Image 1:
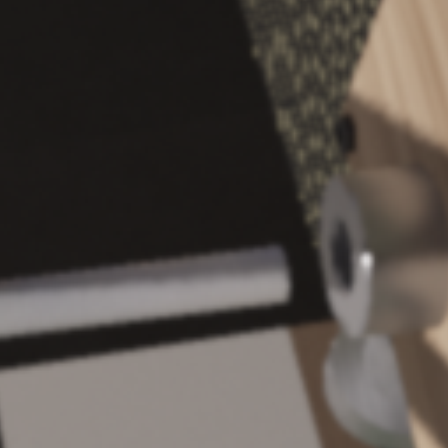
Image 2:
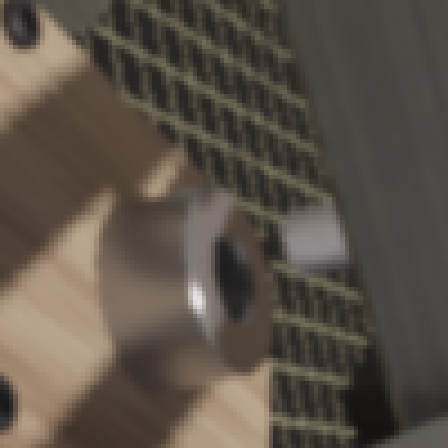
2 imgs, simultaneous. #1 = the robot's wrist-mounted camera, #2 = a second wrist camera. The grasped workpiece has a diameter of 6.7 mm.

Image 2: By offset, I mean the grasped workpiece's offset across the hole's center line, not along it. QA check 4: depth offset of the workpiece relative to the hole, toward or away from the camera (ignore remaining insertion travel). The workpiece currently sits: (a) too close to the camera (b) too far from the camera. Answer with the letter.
b

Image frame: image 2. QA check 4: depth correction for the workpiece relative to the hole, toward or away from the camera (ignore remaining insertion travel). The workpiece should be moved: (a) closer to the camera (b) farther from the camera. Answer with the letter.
a

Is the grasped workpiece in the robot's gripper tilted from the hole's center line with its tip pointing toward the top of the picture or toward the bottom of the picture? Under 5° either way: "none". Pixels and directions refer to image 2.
none

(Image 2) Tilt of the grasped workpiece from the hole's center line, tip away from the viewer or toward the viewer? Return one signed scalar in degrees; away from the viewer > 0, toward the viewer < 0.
0
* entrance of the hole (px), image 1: (341, 257)
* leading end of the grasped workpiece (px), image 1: (281, 274)
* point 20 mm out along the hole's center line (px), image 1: (176, 278)
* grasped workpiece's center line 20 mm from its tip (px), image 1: (118, 294)
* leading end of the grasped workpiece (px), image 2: (297, 243)
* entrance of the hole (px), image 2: (234, 278)
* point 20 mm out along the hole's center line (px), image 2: (421, 237)
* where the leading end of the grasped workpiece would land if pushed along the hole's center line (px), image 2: (233, 257)
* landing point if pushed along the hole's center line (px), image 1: (338, 266)
